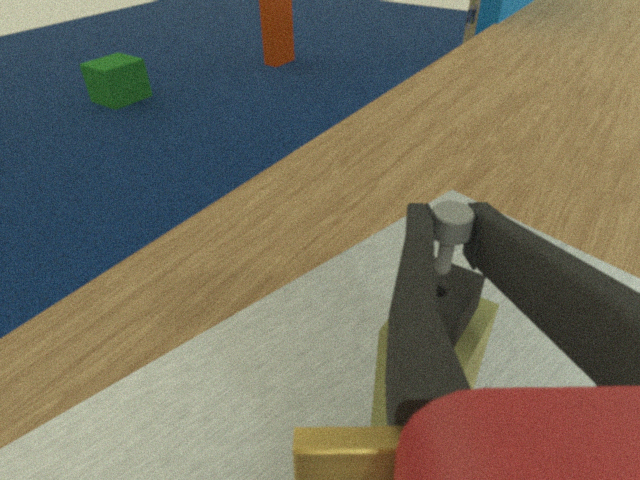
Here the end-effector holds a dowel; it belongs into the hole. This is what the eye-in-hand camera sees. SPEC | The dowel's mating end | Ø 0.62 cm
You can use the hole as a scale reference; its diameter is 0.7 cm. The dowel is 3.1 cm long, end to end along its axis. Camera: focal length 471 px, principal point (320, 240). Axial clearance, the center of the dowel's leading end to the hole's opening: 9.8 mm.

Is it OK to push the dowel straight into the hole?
Yes. It's lined up and straight, so push it straight in.

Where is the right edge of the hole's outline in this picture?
(446, 291)

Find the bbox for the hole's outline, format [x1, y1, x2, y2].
[430, 284, 446, 295]

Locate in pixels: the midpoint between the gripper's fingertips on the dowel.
(445, 228)

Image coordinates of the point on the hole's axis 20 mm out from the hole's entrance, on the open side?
(445, 253)

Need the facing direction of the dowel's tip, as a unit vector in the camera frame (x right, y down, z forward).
[0.02, 0.79, 0.61]

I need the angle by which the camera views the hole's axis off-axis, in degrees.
48

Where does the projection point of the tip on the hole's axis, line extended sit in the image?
(441, 272)

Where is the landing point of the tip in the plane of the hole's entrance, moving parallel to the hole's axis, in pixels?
(438, 289)

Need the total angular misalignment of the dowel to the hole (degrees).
0
